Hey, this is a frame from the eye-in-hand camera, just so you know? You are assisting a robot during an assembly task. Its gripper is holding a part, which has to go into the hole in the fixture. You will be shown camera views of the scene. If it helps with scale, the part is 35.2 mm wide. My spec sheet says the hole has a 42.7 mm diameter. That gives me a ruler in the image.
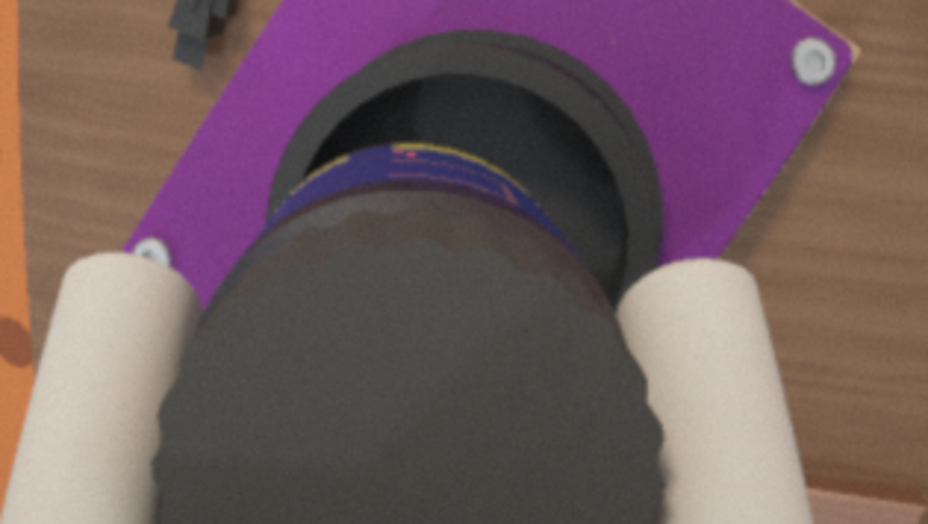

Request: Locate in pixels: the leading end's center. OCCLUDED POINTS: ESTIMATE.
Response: (409, 292)
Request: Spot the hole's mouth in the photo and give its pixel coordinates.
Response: (456, 244)
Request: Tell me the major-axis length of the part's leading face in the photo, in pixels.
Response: 273 px
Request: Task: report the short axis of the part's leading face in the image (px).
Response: 260 px
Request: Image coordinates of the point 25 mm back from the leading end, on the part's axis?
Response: (409, 361)
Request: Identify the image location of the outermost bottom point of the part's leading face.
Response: (409, 418)
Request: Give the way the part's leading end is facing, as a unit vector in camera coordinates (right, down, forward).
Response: [0.01, 0.01, 1.00]
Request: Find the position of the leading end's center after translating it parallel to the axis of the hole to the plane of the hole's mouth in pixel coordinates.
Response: (427, 268)
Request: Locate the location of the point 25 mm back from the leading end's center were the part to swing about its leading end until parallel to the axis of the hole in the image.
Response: (360, 358)
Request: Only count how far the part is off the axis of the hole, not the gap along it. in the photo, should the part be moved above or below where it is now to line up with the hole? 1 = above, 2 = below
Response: 1
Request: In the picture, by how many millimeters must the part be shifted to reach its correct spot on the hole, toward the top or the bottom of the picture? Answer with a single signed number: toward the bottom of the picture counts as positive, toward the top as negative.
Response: -3 mm
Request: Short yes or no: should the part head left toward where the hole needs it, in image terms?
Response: No
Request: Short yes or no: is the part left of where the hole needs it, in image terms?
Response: Yes
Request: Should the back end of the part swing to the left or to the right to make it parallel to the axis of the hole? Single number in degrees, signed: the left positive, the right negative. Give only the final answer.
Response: 10.0
